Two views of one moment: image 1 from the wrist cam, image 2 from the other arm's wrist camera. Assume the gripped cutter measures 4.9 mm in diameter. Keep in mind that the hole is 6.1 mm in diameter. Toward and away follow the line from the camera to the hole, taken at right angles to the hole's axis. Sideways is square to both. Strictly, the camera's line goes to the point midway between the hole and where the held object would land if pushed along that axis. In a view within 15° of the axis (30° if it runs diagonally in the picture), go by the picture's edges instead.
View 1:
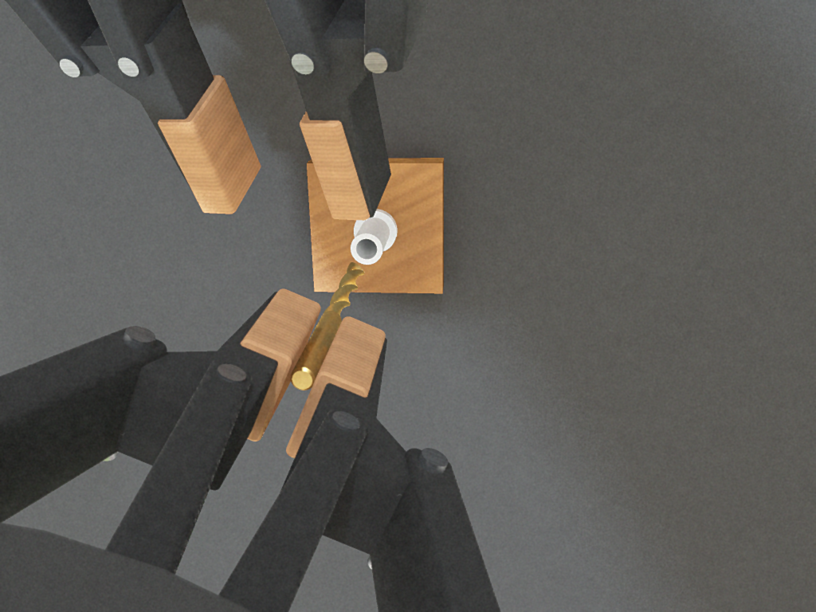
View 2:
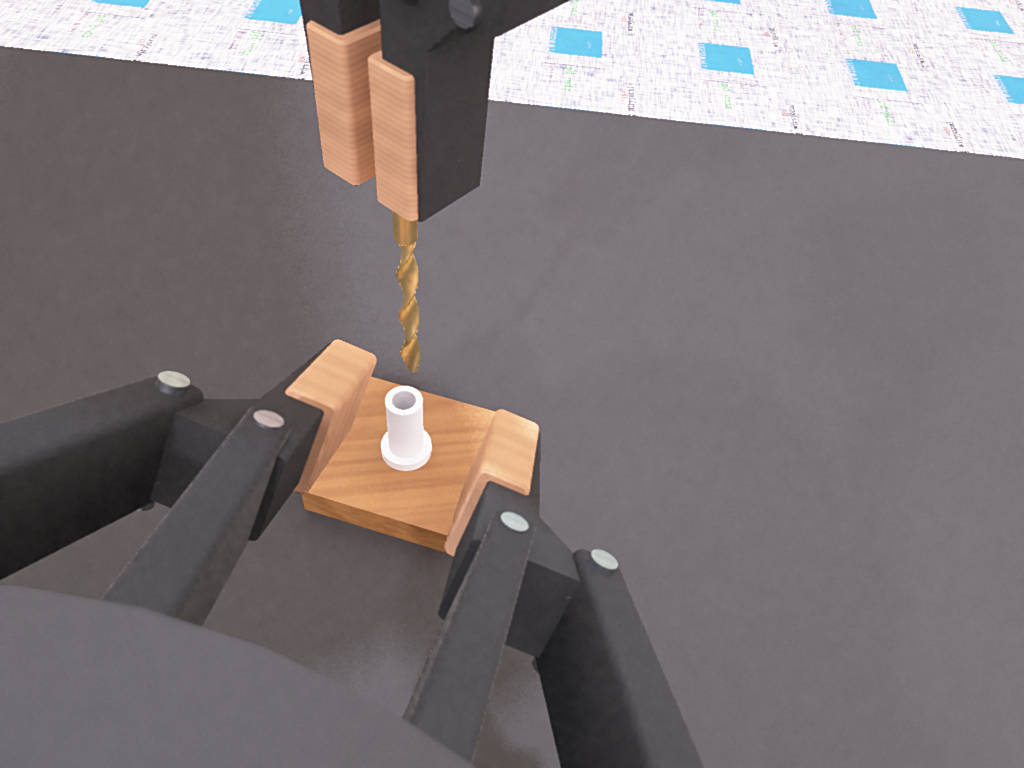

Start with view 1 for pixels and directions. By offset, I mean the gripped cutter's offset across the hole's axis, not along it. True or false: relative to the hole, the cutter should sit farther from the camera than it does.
False
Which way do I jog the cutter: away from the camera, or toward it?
toward
